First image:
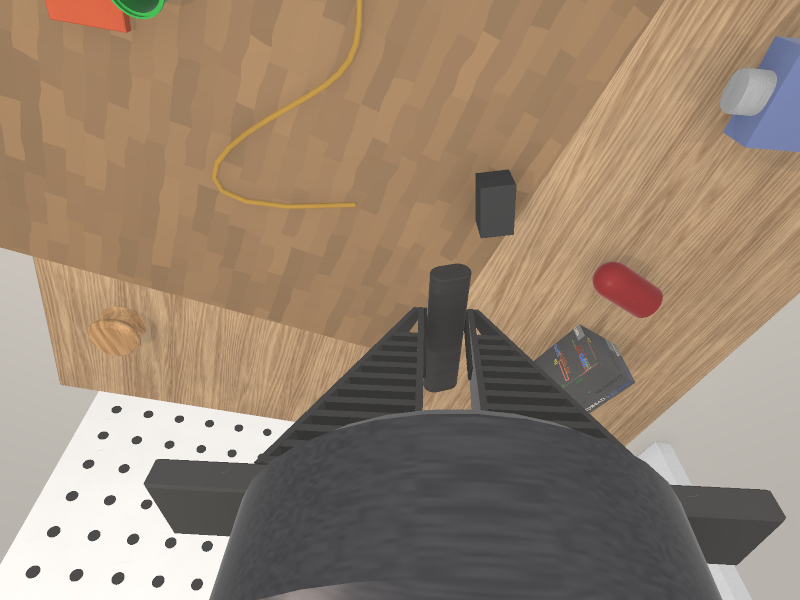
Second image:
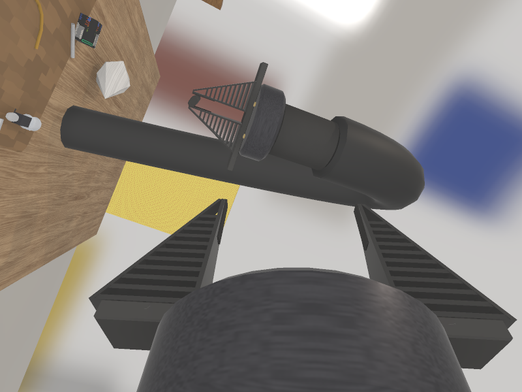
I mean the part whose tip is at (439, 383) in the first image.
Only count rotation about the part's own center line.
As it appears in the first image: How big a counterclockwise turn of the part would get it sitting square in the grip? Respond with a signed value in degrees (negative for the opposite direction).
-19

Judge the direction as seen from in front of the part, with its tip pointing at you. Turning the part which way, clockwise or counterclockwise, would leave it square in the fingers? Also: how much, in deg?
Counterclockwise, 19 deg

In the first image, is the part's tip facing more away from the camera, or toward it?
Away
